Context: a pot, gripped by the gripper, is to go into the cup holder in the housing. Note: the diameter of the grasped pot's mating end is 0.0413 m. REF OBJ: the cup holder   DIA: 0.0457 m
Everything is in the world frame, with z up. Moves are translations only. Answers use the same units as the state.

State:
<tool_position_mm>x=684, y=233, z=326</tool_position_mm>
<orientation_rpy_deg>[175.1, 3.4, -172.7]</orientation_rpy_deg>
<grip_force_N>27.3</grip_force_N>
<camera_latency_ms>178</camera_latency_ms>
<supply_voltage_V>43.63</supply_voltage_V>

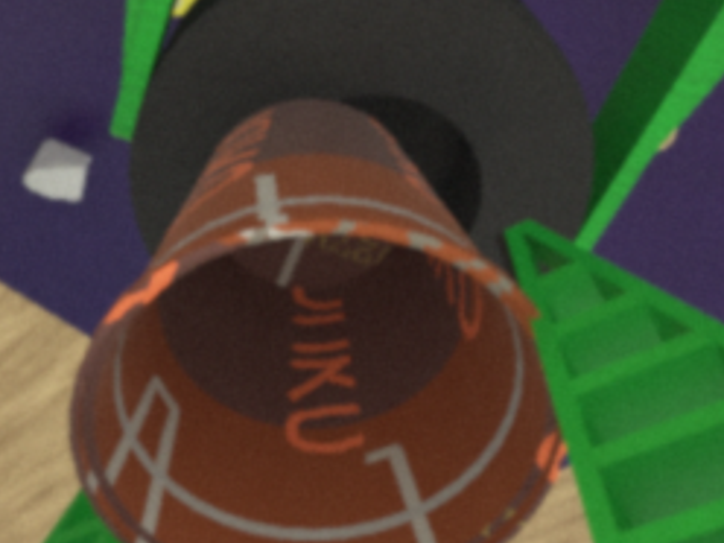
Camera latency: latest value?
178 ms
